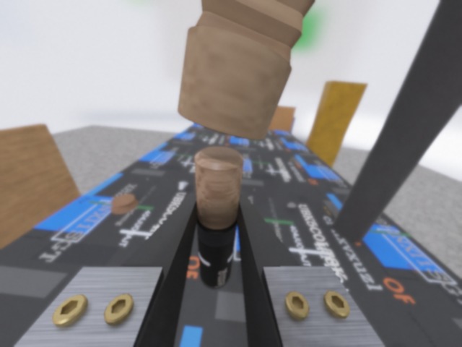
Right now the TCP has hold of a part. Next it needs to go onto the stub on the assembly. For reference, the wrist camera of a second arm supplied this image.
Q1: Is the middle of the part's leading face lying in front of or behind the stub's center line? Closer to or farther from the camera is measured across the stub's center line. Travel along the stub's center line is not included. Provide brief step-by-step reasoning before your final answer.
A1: Leading end at (223, 123), stub at (219, 153)
Gap along the axis ≈ 14.2 mm
Pushed straight on, it lands at (221, 157)
Its miss has a component of 3.2 px toward the viewer
Scale that way ≈ 0.94 px/mm
Offset = 3.2 / 0.94 = 3.4 mm
Final answer: In front
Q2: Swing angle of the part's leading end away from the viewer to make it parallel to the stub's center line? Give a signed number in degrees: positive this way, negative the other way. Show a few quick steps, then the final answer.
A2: If it were straight, the part would be seen about 77° from end-on
It's seen about 81° from end-on
Its back end leans 81 - 77 = 4° away from the viewer, so its leading end points toward the viewer
Final answer: 4
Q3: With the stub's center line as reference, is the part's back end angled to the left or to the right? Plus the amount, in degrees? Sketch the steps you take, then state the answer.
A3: Leading end at (223, 123)
30 mm back along its center line: (249, 23)
If it were straight, that would be at (227, 14)
The difference has a component of 22.9 px to the right
At about 3.43 px/mm, that's 22.9 / 3.43 = 6.7 mm
Its back end leans asin(6.7 / 30) = 13° that way, so its leading end points to the left
Final answer: 13° right
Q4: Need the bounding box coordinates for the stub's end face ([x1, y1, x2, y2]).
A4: [198, 146, 240, 163]
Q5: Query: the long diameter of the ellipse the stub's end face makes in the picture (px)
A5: 41
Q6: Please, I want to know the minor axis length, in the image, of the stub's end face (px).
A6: 17
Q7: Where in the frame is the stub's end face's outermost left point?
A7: (199, 152)
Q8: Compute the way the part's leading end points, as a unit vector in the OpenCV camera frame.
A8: [-0.29, 0.85, 0.43]
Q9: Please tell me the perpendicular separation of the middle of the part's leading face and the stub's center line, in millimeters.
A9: 3.5
